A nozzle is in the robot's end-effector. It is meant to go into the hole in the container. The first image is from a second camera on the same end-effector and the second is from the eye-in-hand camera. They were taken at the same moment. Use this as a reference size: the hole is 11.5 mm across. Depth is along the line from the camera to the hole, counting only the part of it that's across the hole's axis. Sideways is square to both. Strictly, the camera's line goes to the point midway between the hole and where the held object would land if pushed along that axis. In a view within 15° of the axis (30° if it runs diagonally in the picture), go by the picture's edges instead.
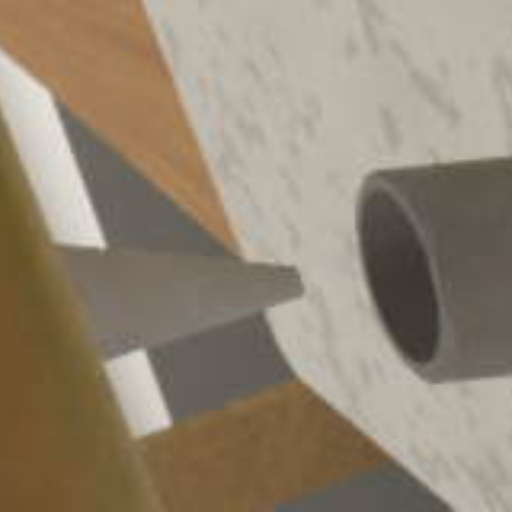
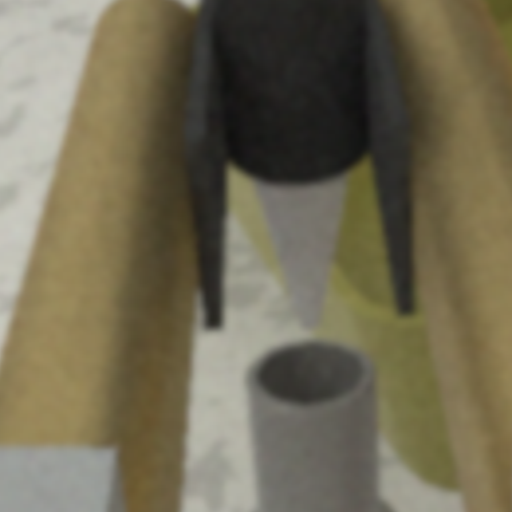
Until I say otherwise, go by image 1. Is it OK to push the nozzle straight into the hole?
Yes. It's lined up and straight, so guide it straight in.
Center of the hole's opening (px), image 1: [397, 274]
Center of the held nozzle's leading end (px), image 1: [297, 281]
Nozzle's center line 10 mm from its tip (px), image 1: [154, 296]
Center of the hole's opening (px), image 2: [310, 373]
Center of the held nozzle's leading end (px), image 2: [309, 324]
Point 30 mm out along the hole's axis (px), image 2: [295, 144]
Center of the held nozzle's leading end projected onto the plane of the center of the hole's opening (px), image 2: [313, 373]
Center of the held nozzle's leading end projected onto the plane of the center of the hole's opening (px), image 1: [398, 271]
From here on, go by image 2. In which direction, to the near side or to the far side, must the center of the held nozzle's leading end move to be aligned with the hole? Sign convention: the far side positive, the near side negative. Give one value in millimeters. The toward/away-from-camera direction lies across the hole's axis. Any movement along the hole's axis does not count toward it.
0.0
